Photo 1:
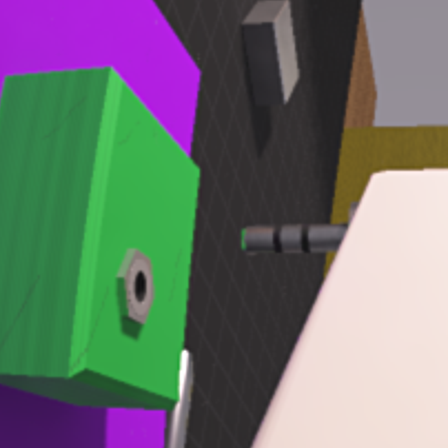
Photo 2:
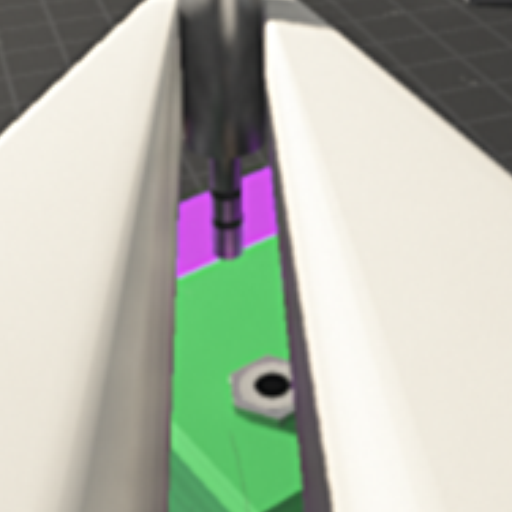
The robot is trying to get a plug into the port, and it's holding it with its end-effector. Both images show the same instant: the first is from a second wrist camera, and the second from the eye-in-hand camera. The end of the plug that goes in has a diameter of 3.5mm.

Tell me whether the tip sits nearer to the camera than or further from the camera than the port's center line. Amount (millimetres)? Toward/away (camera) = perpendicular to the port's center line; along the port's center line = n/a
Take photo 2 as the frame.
4.3 mm further

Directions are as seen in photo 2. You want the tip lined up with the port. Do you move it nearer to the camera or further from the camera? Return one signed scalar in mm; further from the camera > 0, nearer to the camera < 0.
-4.3

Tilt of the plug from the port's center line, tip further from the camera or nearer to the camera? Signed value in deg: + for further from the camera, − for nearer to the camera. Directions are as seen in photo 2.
-3

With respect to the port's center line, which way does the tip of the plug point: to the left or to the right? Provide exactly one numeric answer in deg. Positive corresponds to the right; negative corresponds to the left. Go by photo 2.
-1

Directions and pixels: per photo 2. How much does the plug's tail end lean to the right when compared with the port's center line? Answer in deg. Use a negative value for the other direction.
1

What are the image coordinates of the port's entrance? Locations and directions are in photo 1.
(140, 287)

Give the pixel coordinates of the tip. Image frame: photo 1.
(243, 239)

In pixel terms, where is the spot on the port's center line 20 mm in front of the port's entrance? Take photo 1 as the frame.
(287, 288)

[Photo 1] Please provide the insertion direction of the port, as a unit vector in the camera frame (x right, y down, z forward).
[-1.00, 0.01, 0.09]

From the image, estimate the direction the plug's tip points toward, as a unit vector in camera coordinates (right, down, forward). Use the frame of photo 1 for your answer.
[-1.00, 0.02, 0.05]

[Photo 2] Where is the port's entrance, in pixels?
(272, 385)

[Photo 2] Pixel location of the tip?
(228, 255)

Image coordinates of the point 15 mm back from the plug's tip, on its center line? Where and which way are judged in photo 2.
(224, 131)

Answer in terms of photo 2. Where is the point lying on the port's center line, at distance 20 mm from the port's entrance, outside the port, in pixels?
(267, 230)

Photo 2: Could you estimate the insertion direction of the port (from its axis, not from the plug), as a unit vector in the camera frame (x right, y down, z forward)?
[0.04, 0.94, 0.35]

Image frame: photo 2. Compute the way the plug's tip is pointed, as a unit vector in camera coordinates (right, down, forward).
[0.03, 0.95, 0.31]

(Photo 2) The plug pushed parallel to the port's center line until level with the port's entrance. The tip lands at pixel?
(233, 360)

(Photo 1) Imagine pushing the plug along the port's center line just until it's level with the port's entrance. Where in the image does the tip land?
(141, 240)
